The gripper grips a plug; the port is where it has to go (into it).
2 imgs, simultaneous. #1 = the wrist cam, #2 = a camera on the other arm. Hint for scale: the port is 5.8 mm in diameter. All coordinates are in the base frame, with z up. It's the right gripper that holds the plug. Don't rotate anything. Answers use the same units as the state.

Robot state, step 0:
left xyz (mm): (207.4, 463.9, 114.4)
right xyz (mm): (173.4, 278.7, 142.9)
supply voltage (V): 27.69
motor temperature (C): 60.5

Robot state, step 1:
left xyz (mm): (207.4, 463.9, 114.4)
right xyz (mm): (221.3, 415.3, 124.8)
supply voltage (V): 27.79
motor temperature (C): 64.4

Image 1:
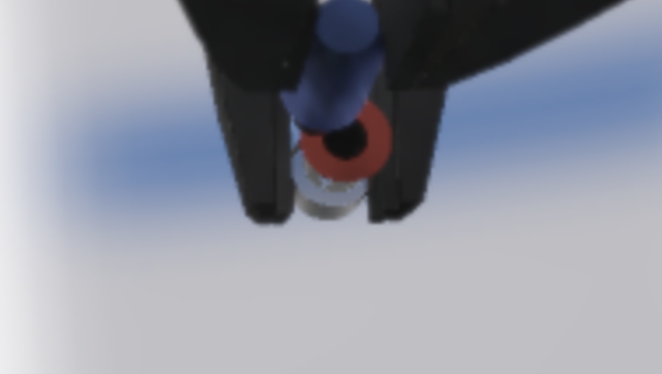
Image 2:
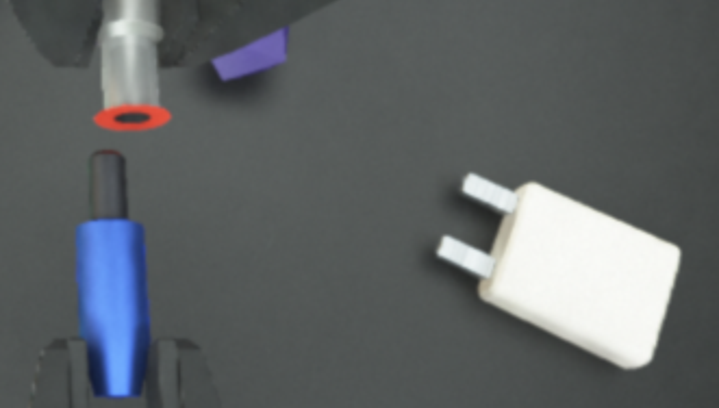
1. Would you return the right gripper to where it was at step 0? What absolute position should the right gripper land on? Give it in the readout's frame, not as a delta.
(173.4, 278.7, 142.9)
